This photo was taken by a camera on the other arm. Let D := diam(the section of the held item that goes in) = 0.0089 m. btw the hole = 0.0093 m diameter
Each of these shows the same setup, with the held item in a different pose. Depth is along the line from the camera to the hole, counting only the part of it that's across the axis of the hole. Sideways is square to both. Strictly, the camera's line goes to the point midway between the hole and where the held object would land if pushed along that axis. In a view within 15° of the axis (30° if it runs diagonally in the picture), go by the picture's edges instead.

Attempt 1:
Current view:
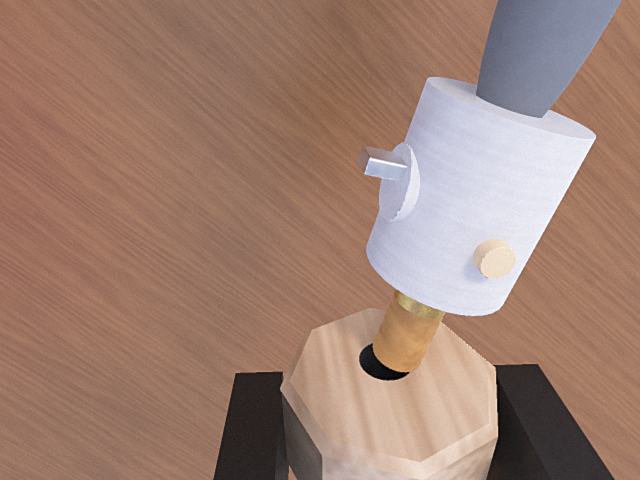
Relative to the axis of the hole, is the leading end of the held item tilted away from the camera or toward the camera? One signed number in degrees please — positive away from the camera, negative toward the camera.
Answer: -5
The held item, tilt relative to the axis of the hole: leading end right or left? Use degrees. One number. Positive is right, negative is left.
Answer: -15
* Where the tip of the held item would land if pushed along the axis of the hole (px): (395, 359)

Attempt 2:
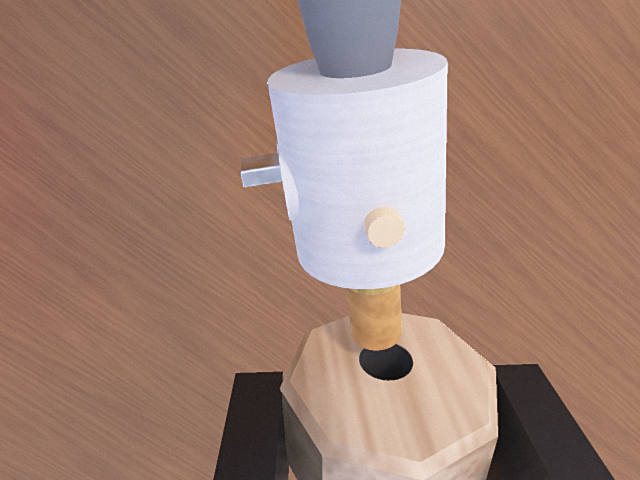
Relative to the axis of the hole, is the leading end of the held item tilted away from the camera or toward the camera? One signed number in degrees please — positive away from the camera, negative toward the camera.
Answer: 1
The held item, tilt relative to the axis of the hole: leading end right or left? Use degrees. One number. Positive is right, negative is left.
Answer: 6
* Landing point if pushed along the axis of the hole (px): (375, 353)

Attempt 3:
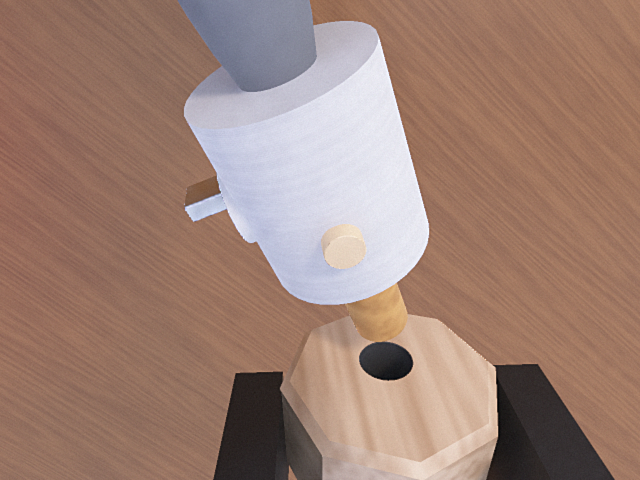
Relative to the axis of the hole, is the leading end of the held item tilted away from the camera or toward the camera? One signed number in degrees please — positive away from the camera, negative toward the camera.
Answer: 13
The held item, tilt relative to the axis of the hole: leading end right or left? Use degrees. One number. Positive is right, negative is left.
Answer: 17
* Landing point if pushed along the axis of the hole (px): (378, 362)

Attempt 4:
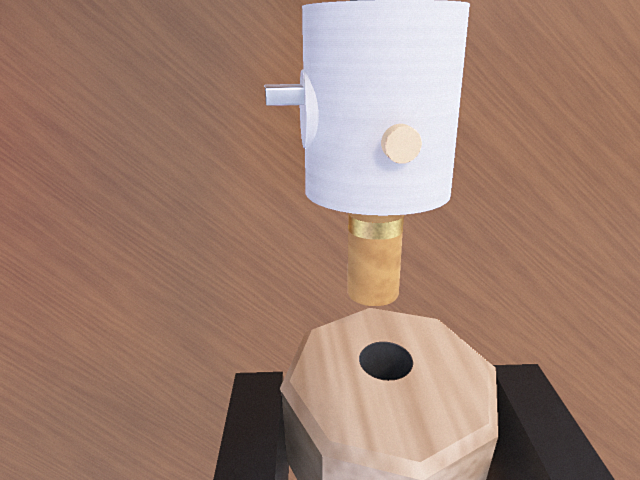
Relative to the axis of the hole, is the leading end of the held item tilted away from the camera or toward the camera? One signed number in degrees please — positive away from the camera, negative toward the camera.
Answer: -8
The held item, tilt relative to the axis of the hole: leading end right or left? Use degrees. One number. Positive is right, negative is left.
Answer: 1
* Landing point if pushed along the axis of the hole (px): (369, 342)

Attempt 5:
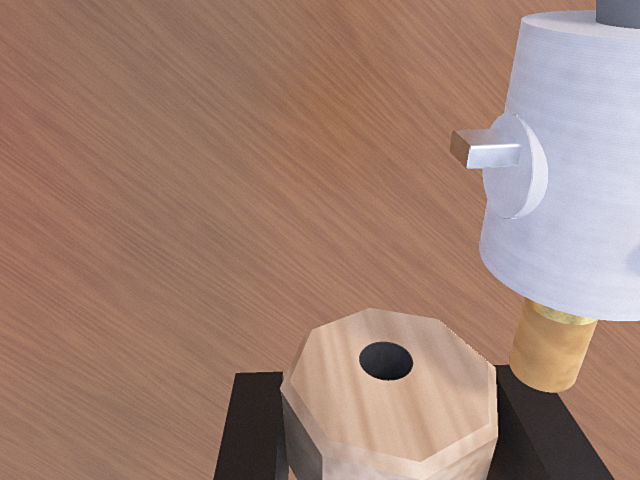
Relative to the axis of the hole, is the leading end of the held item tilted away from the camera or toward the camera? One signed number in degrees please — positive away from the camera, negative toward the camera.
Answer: 0
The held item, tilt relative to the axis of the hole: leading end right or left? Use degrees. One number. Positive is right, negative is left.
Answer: 0
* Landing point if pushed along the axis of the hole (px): (524, 422)

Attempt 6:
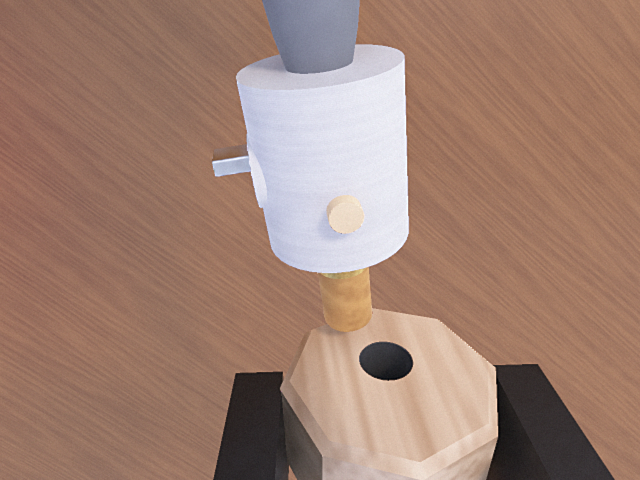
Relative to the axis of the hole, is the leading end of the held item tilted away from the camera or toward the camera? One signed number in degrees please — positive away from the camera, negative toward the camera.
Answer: 2
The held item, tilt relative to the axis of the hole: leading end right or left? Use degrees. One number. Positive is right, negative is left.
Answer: 6
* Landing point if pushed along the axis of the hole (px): (347, 334)

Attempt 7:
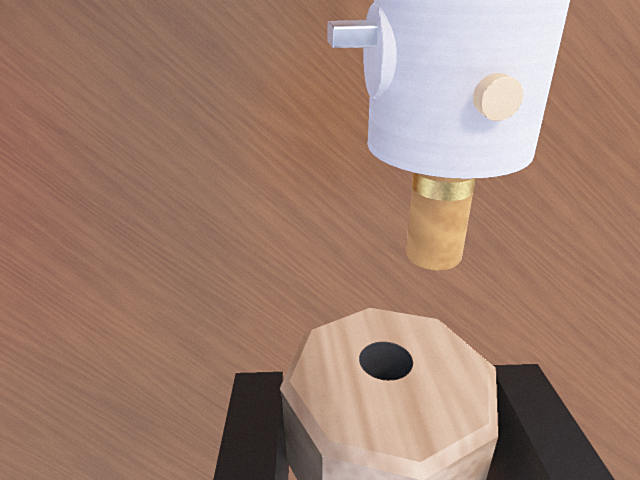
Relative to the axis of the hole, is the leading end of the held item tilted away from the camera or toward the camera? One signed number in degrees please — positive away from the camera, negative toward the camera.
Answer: 0
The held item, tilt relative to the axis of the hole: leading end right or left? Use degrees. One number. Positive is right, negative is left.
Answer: 0
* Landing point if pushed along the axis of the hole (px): (420, 348)
